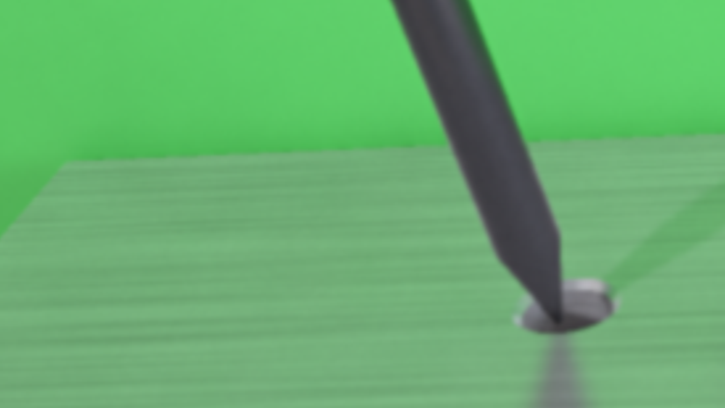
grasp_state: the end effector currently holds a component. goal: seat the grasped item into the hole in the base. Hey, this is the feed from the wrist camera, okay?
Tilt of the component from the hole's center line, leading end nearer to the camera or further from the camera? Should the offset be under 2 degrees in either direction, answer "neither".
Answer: Further
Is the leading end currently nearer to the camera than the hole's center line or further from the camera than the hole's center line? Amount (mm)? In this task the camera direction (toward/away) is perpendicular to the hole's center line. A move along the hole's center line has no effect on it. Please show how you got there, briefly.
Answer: Leading end at [558, 321], hole at [566, 305]
Gap along the axis ≈ 0.2 mm
Pushed straight in, it lands at [559, 323]
Its miss has a component of 16.0 px nearer to the camera
Scale that way ≈ 5.93 px/mm
Offset = 16.0 / 5.93 = 2.7 mm
=> Nearer, 2.7 mm
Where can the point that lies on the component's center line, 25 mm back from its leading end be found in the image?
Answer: [459, 73]
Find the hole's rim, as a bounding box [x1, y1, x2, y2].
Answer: [520, 282, 613, 330]
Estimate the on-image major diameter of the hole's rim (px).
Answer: 94 px
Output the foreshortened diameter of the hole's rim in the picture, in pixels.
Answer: 46 px
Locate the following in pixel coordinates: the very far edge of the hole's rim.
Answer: [562, 283]
